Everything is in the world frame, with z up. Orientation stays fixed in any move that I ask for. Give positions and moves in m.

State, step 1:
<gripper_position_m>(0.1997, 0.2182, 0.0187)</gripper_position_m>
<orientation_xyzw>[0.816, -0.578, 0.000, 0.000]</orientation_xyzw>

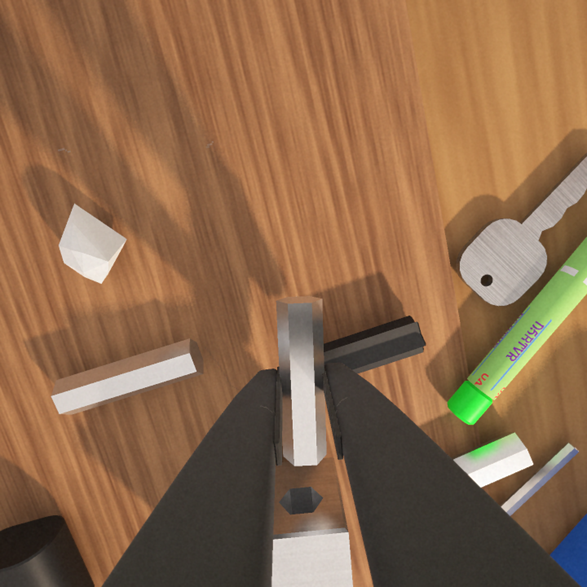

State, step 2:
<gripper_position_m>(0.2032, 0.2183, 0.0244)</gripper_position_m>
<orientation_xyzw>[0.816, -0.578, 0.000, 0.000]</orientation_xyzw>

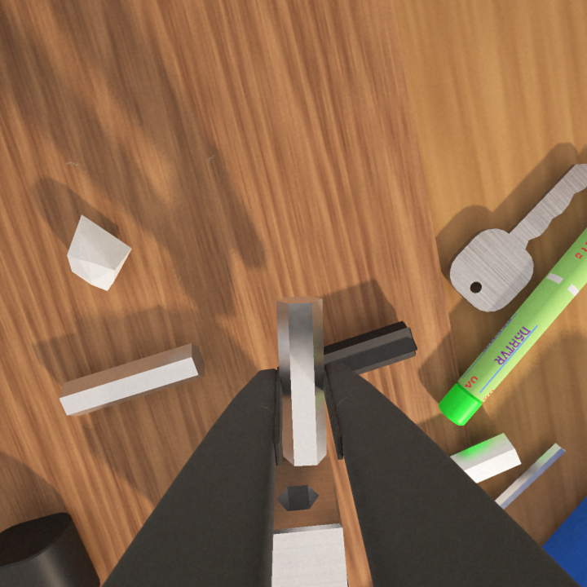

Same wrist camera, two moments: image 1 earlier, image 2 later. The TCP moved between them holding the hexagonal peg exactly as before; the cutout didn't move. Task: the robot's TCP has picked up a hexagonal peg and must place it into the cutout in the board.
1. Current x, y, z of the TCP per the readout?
(0.2032, 0.2183, 0.0244)
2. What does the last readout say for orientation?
[0.816, -0.578, 0.000, 0.000]
